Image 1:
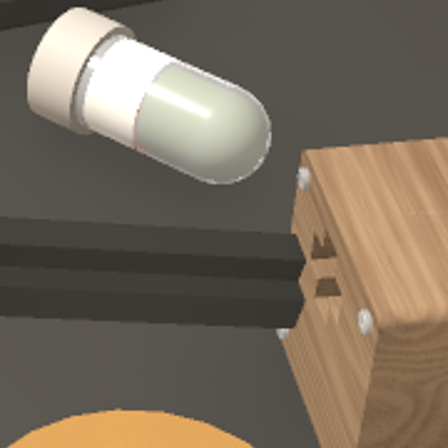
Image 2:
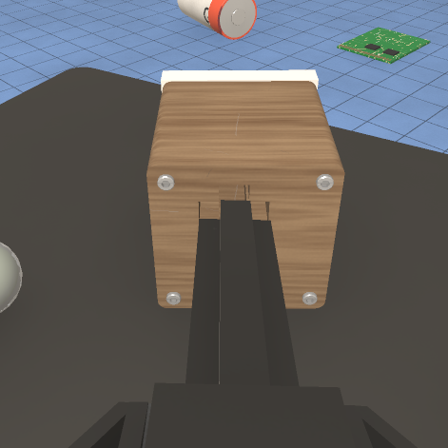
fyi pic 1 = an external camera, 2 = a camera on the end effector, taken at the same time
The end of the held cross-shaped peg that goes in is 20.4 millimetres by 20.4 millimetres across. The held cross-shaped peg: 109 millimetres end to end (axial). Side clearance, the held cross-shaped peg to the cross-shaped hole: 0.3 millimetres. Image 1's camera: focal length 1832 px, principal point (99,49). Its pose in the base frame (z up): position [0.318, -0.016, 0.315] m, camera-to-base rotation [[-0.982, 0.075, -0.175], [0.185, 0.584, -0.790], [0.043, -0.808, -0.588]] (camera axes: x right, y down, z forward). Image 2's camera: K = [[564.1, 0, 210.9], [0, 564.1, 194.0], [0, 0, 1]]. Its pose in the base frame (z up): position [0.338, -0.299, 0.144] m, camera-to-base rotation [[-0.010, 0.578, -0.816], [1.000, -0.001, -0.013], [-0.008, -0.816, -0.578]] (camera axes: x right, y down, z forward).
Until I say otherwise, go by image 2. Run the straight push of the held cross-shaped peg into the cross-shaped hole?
No. Tilt the held cross-shaped peg's back end 11° to the far side, pivoting on its leading end. Then slide it straight in.
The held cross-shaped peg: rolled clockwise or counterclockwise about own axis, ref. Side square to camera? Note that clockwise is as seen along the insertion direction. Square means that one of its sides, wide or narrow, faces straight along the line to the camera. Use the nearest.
Clockwise
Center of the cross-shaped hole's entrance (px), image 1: (325,277)
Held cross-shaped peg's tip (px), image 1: (287,281)
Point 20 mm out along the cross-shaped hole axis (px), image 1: (237,286)
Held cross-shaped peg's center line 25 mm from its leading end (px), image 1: (179,276)
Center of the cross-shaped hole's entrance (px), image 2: (233,213)
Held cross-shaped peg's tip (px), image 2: (234,232)
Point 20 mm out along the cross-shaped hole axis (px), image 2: (235,258)
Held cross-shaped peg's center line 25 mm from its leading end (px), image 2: (236,280)
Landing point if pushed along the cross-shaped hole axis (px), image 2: (233,214)
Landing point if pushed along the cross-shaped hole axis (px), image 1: (325,277)
